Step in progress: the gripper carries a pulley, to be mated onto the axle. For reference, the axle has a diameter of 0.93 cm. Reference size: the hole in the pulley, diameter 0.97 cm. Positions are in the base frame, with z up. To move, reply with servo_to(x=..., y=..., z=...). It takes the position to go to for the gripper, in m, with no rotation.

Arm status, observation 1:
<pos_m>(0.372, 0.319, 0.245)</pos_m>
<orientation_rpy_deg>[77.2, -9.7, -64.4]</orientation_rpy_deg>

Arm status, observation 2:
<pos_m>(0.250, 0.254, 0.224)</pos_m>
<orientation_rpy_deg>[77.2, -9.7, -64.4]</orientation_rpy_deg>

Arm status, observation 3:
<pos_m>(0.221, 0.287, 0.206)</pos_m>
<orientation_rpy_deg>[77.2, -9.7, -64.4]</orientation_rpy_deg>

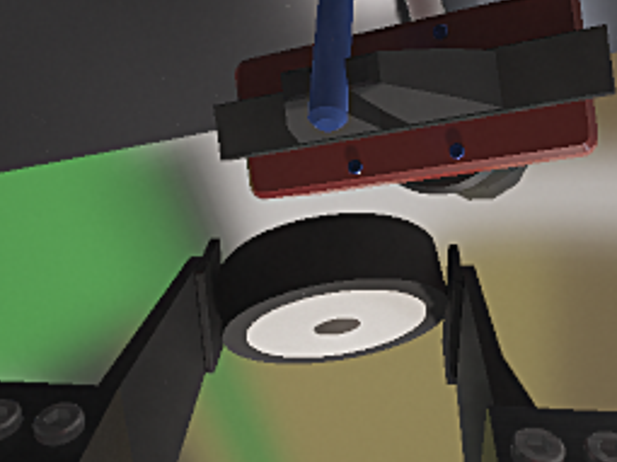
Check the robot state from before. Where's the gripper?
(0.221, 0.287, 0.206)

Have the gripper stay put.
servo_to(x=0.221, y=0.287, z=0.206)

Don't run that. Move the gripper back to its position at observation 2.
servo_to(x=0.250, y=0.254, z=0.224)
